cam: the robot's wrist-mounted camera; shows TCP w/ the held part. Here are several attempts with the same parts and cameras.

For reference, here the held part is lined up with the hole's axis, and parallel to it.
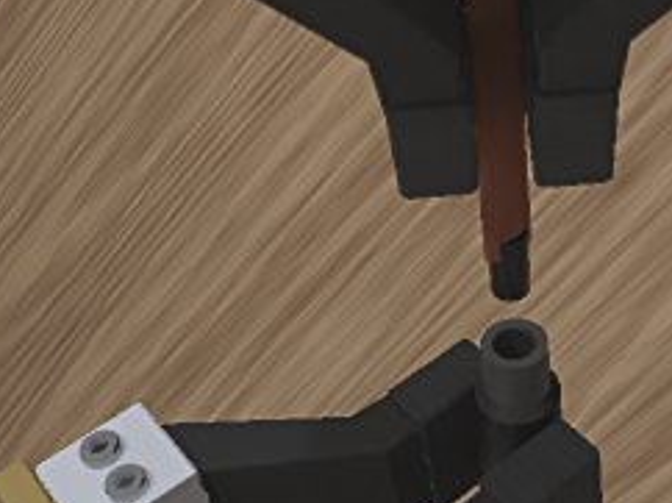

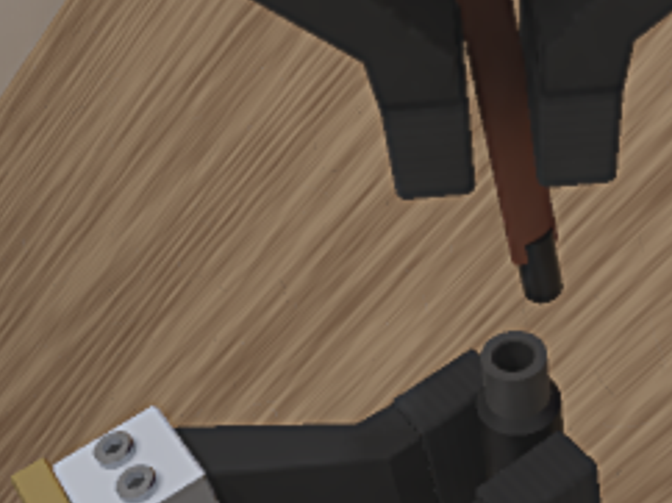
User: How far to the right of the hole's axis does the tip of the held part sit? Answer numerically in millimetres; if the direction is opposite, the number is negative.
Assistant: +5
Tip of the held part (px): [543, 290]
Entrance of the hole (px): [513, 355]

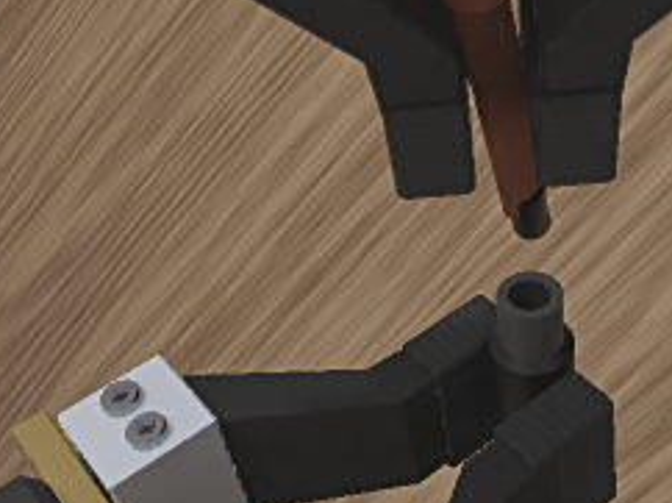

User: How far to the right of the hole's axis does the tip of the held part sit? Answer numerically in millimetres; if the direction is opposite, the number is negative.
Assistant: +1
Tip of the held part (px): [531, 223]
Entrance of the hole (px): [529, 294]

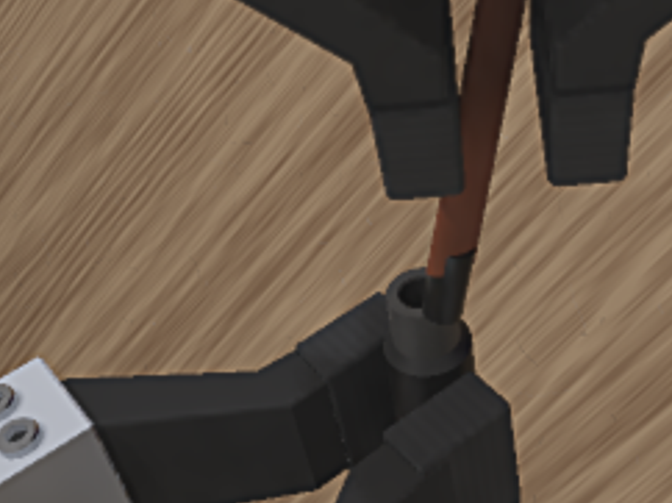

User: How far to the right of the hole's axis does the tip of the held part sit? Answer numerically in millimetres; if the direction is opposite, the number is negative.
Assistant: +2
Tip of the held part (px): [441, 313]
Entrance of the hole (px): [420, 291]

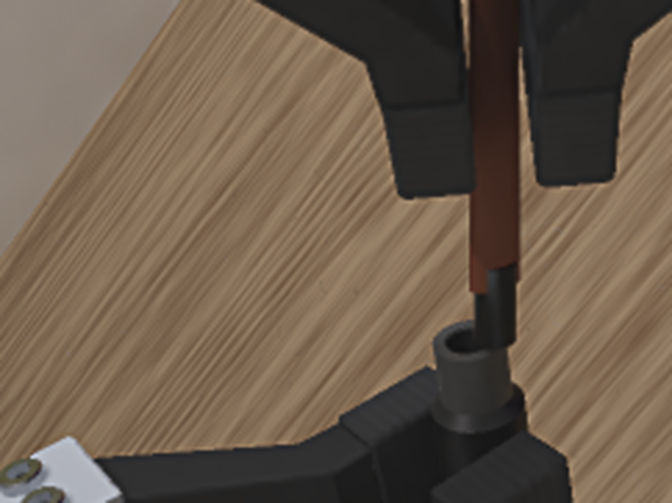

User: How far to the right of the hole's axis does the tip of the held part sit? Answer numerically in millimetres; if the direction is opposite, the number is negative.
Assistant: +3
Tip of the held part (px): [495, 340]
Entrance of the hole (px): [469, 339]

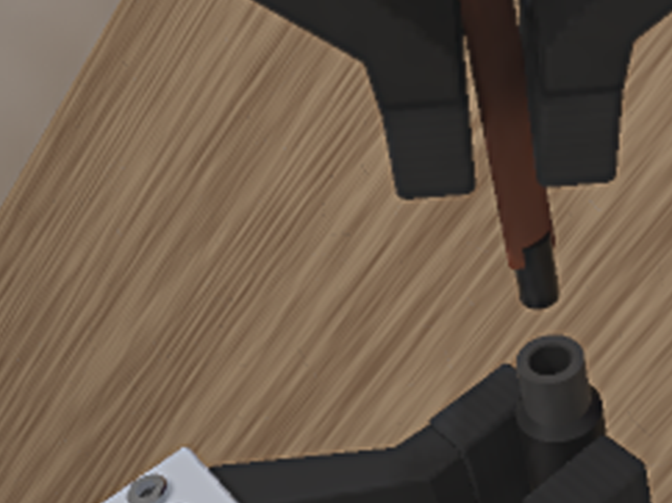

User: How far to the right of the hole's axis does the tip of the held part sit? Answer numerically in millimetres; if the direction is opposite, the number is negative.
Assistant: 0
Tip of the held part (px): [540, 296]
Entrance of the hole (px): [550, 358]

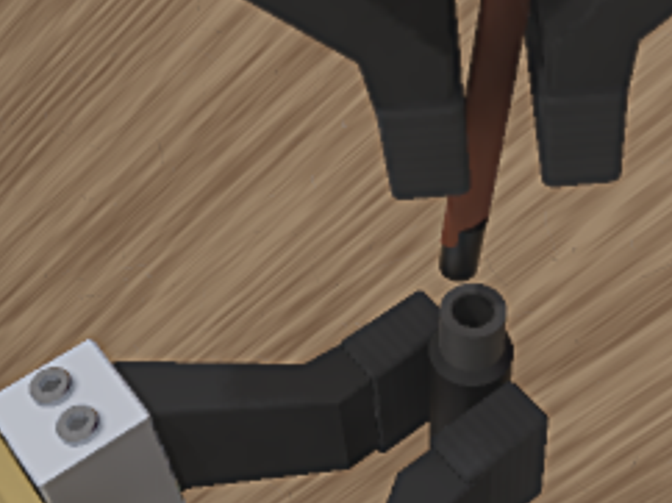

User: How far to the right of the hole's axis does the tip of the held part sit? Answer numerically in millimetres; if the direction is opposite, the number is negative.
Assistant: -2
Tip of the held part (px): [457, 267]
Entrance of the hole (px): [473, 309]

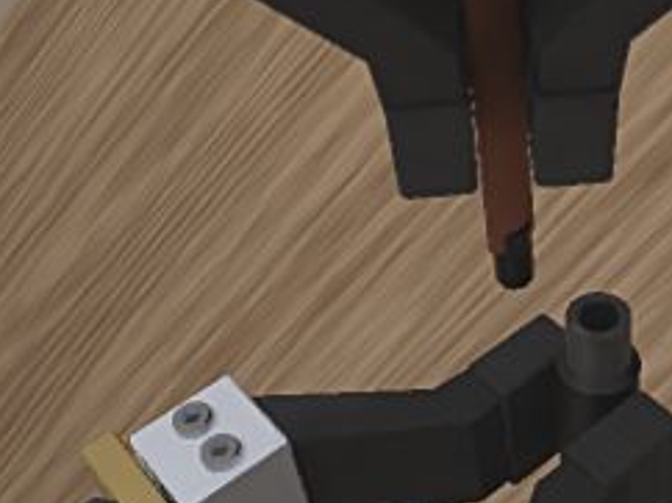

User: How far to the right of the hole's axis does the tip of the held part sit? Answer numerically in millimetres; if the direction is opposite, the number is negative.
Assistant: -11
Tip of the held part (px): [515, 275]
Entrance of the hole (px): [598, 315]
